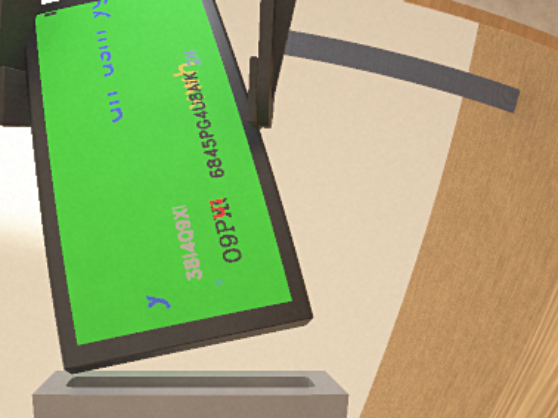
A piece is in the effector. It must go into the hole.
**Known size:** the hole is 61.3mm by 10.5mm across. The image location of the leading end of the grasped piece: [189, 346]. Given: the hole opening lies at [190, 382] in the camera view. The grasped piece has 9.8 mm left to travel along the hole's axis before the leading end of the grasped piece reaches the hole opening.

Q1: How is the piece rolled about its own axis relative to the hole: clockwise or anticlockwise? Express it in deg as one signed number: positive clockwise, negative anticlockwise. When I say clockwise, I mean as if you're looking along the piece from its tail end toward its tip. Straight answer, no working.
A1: -2
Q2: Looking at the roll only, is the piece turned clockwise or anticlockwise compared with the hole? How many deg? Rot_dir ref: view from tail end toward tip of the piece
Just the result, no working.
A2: anticlockwise, 2°
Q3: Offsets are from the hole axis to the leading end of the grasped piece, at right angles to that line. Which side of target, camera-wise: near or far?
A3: Near.
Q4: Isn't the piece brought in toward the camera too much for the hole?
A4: Yes
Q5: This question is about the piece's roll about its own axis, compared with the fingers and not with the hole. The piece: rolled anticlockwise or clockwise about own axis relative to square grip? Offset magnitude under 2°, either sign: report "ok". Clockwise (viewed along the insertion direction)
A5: anticlockwise
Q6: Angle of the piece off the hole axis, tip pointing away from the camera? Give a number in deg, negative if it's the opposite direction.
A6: -21
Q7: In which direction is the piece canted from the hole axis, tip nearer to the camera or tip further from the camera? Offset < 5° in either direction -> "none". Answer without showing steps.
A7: nearer
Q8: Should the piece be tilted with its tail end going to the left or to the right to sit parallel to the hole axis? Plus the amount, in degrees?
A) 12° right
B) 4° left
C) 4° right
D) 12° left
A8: A
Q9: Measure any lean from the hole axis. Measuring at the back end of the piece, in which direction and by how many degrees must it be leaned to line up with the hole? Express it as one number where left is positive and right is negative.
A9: -12°
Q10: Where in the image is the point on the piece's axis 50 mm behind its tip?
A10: [150, 162]
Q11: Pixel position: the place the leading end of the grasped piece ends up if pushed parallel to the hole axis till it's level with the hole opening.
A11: [189, 386]
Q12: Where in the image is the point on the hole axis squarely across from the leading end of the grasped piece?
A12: [190, 343]
